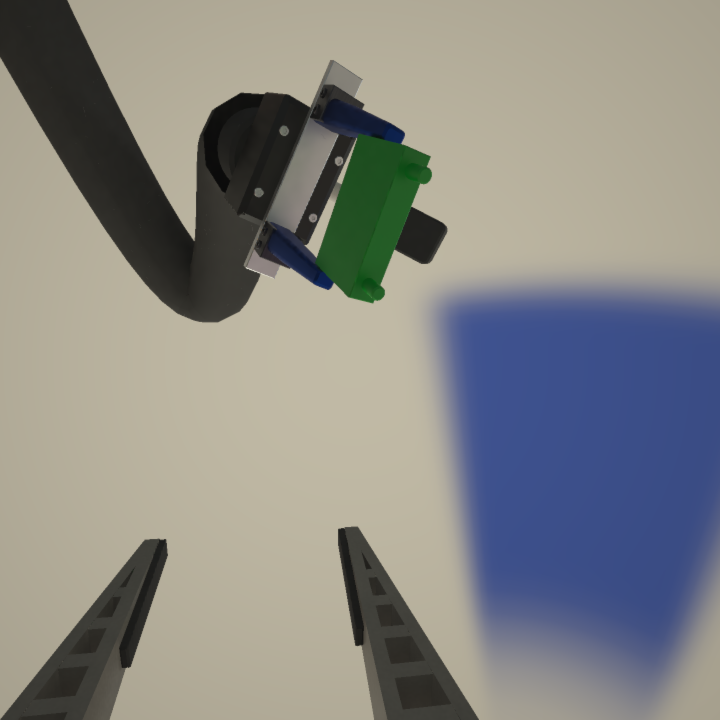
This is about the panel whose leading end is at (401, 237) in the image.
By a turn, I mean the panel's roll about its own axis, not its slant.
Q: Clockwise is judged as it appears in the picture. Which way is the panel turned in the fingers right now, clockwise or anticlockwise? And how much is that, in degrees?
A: 7° anticlockwise
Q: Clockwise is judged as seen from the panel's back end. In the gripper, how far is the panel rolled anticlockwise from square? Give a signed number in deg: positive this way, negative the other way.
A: -7
